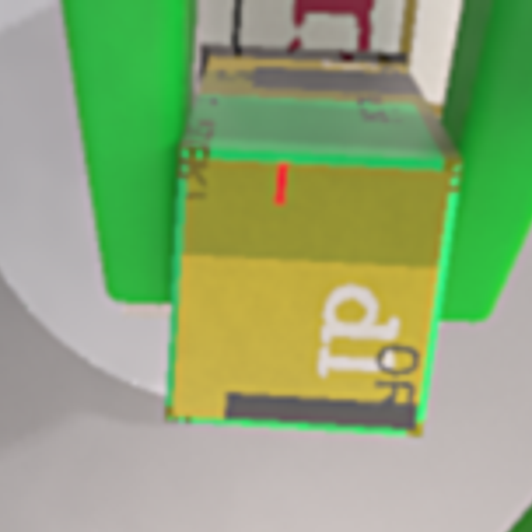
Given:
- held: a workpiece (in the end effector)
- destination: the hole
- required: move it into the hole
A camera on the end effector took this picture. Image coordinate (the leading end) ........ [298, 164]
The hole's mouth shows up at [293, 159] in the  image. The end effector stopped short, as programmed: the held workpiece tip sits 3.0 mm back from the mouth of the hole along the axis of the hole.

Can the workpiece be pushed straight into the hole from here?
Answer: Yes. It's lined up and straight, so slide it straight in.
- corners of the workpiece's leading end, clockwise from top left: [216, 63], [399, 71], [375, 260], [203, 251]
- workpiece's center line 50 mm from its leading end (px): [304, 277]
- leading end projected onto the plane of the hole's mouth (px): [297, 159]
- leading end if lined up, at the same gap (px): [293, 164]
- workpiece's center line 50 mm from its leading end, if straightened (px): [305, 277]
